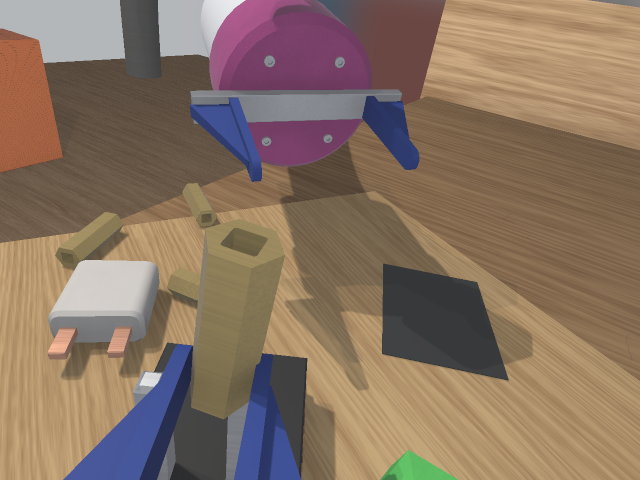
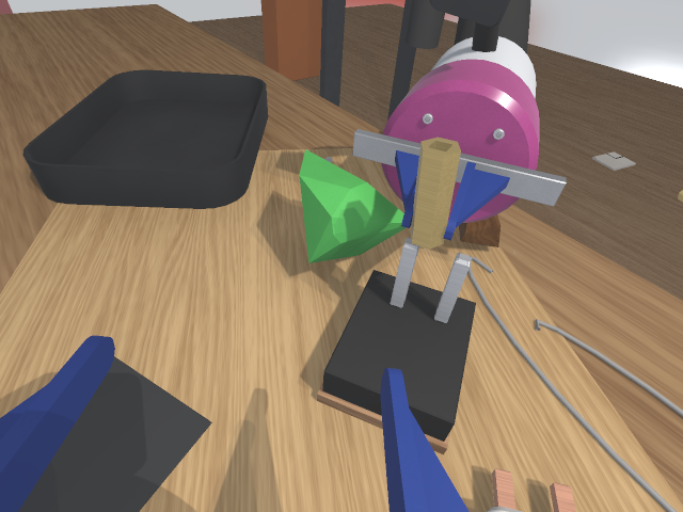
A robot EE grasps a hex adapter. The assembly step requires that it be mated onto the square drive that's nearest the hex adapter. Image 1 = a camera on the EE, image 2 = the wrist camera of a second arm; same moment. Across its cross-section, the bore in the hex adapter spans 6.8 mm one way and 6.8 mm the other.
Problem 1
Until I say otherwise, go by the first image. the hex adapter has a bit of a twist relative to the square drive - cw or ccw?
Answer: cw
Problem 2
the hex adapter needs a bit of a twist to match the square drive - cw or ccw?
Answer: ccw
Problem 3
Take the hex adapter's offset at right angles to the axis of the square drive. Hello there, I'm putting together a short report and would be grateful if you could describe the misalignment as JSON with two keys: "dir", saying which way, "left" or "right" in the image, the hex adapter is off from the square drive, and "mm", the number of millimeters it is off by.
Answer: {"dir": "left", "mm": 5.5}
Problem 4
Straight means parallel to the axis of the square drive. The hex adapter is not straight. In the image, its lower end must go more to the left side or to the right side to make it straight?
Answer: right
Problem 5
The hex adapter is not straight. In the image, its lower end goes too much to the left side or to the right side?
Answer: left
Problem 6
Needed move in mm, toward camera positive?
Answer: -1.6 mm
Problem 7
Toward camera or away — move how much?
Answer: 1.6 mm away from the camera.
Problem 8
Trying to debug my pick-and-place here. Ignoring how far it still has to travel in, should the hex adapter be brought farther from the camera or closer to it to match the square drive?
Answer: Farther
